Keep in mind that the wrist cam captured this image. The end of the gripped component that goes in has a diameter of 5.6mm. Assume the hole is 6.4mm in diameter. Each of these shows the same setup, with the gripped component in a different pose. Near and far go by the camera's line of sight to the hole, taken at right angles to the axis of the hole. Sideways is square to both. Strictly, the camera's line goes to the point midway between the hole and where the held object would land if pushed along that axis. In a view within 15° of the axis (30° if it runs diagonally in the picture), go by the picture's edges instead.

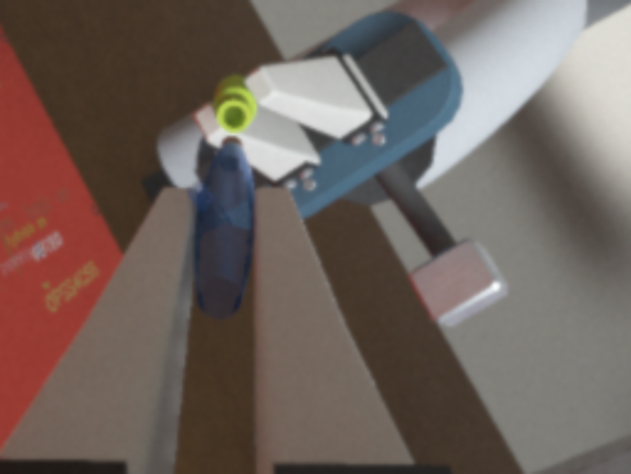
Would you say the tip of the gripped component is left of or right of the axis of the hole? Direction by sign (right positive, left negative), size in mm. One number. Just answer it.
0.0

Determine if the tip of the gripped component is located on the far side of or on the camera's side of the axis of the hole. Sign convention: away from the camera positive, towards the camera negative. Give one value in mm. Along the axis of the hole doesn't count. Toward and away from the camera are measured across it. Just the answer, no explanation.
0.0

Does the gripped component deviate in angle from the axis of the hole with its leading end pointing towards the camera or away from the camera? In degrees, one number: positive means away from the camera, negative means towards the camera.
0.0
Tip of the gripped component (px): [231, 146]

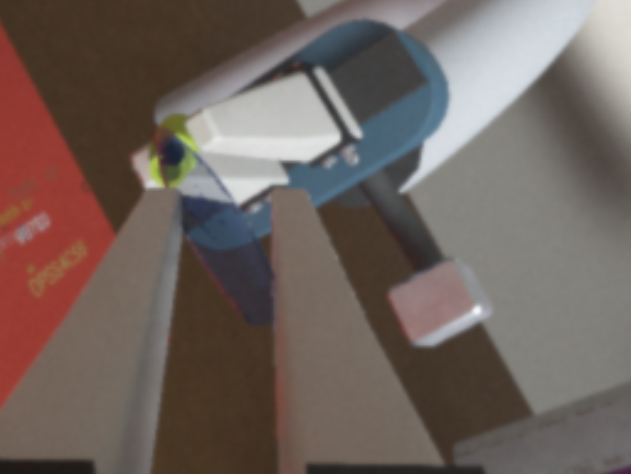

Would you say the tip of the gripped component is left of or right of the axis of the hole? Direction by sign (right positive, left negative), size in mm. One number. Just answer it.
-3.5

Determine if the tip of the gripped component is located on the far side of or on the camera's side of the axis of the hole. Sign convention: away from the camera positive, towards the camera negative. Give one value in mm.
-8.7

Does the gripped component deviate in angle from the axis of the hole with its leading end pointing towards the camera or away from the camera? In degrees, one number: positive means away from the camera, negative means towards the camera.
6.7
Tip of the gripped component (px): [163, 138]

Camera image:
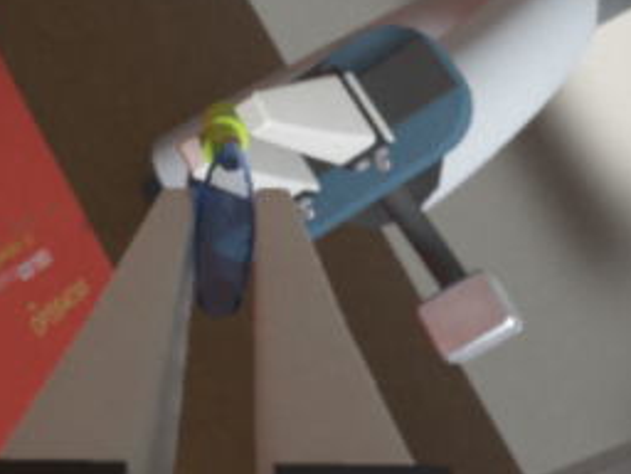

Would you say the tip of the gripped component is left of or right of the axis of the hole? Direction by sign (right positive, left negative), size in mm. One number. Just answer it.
2.2

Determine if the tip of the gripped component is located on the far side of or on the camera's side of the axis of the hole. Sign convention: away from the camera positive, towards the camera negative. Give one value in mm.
-1.6

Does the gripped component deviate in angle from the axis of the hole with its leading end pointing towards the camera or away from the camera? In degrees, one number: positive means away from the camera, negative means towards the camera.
0.0
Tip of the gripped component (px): [231, 146]

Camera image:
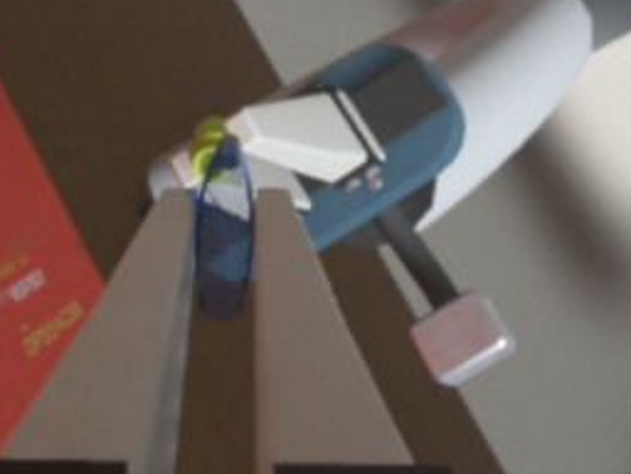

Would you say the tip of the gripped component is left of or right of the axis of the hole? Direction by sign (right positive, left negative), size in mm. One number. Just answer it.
3.7

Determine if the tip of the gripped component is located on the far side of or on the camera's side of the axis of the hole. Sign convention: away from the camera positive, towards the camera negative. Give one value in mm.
-6.5

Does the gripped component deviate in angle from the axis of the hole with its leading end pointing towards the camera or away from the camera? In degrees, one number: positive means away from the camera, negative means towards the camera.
-2.3
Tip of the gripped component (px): [229, 144]

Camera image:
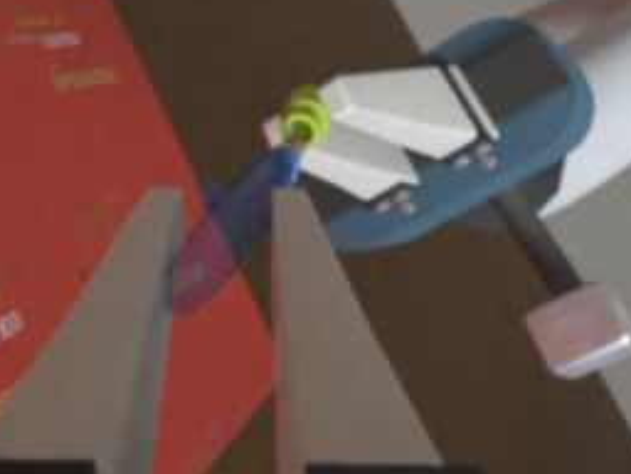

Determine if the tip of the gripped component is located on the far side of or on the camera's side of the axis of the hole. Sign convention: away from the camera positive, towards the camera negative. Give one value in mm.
2.3

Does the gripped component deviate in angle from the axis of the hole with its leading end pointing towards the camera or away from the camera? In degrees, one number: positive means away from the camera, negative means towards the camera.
-3.0
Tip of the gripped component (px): [294, 146]

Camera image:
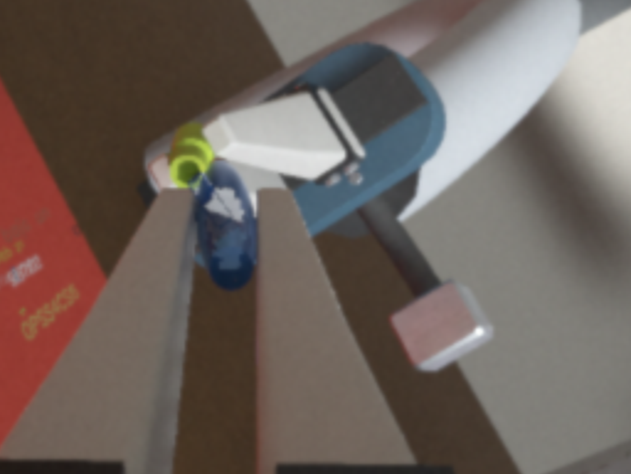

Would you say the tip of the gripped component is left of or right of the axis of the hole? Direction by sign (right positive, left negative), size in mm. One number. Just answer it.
7.6

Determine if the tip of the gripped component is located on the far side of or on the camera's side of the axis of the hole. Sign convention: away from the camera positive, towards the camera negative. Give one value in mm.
-5.6

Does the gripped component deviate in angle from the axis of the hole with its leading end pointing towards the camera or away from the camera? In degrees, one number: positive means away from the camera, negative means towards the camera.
8.6
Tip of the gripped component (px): [219, 167]

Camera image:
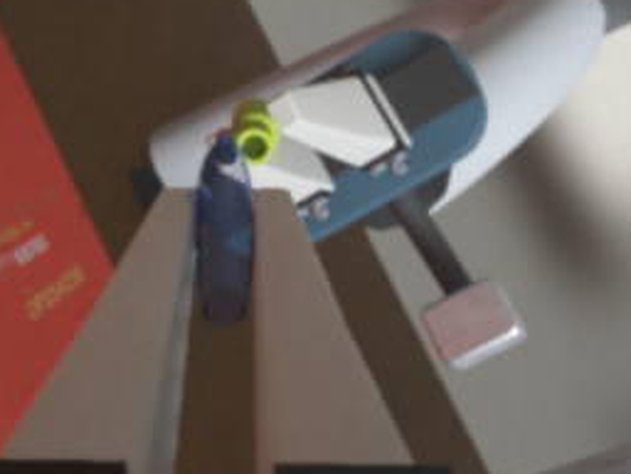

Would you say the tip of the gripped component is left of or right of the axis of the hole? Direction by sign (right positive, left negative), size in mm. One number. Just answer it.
-7.0

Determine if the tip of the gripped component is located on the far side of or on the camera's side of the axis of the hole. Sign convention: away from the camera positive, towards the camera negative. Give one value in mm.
-2.4

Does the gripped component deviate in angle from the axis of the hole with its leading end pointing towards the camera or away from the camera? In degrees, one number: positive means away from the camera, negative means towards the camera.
-2.6
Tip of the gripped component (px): [226, 138]

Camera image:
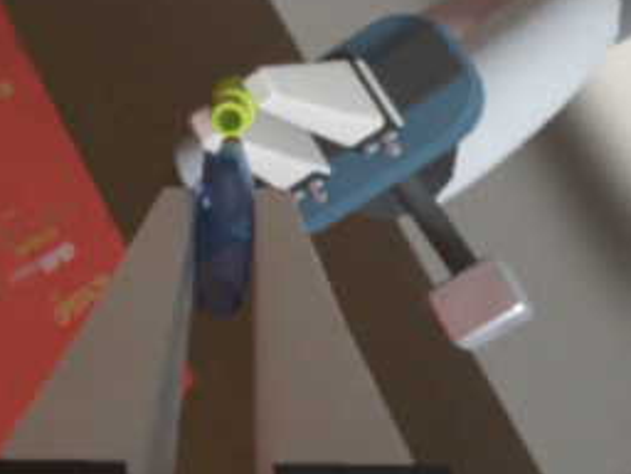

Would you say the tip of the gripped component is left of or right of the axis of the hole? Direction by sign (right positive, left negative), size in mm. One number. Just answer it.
1.9

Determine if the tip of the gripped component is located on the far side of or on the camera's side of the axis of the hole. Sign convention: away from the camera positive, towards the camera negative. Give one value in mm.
3.2

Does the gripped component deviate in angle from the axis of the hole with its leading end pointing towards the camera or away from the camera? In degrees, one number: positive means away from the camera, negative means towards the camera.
-0.5
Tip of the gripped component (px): [231, 146]
